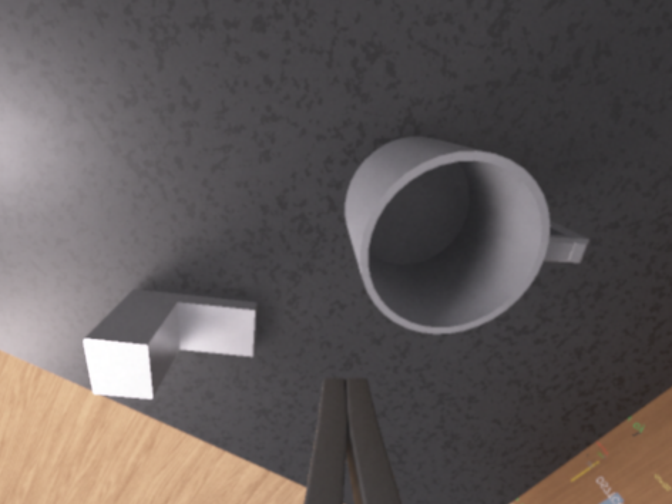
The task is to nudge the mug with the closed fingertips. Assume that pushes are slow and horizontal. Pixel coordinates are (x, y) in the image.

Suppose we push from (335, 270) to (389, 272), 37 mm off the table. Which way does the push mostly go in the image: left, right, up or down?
right

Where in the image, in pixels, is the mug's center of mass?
(433, 222)

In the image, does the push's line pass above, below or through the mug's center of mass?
Below it

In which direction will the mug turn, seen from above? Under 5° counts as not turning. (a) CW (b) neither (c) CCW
c
